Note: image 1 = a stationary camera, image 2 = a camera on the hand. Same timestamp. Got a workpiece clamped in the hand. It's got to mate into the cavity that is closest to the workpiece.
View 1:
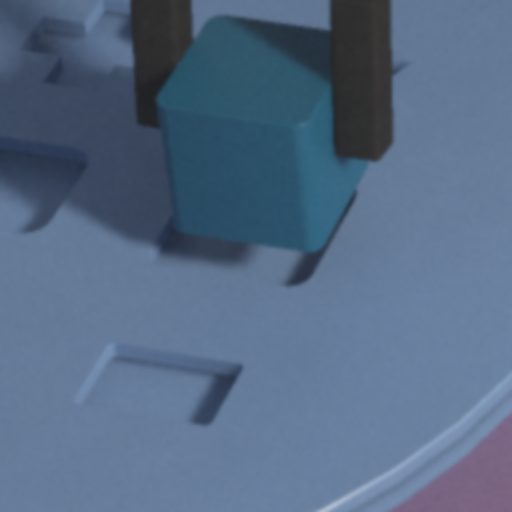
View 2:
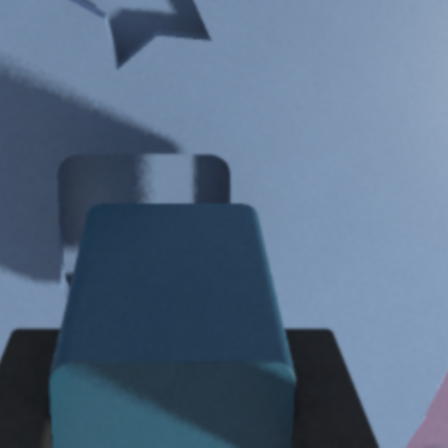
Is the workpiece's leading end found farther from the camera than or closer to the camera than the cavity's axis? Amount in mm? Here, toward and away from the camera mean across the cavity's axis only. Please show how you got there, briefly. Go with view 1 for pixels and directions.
View 1: leading end at [272, 194], cavity at [254, 223]
View 2: leading end at [172, 279], cavity at [144, 232]
Let g be the gap along the axis, d the offset away from view 1's camera, and s the offset to the right in view 1
s ≈ 3.7 mm
In view 1 it looks 4.5 mm out along the axis: 0.79 g + 0.62 d = 4.5
In view 2 it looks 6.5 mm out along the axis: 0.61 g - 0.69 d - 0.39 s = 6.5
Solving: g = 8.7 mm, d = -3.8 mm
Answer: 3.8 mm closer

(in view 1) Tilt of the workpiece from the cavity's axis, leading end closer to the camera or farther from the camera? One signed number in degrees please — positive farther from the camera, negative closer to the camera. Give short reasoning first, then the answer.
If it were straight, the workpiece would be seen about 52° from end-on
It's seen about 52° from end-on
Its back end leans 52 - 52 = 0°
Answer: 0

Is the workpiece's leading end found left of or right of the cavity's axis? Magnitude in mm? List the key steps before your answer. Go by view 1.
Leading end at [272, 194], cavity at [254, 223]
Gap along the axis ≈ 8.7 mm
Pushed straight in, it lands at [276, 233]
Its miss has a component of 21.0 px right
Scale that way ≈ 5.7 px/mm
Offset = 21.0 / 5.7 = 3.7 mm
Answer: 3.7 mm right

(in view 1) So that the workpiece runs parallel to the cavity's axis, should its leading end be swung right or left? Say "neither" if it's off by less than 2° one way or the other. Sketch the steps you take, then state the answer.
Leading end at [272, 194]
20 mm back along its center line: [261, 103]
If it were straight, that would be at [261, 103]
The difference has a component of 0.0 px left
At about 5.87 px/mm, that's 0.0 / 5.87 = 0.0 mm
Its back end leans asin(0.0 / 20) = 0° that way
Answer: neither

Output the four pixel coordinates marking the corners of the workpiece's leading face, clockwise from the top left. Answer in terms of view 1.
[227, 136], [373, 159], [318, 255], [168, 231]

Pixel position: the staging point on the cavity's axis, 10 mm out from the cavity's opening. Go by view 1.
[248, 178]

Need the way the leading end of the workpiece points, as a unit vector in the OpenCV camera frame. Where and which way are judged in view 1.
[0.02, 0.81, 0.59]

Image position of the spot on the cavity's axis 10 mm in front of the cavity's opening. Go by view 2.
[141, 275]

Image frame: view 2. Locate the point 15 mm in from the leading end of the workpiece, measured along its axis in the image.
[172, 365]

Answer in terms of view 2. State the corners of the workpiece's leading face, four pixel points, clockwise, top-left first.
[85, 202], [259, 202], [254, 352], [89, 352]

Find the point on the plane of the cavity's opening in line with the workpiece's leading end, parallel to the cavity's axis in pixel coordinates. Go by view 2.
[172, 241]
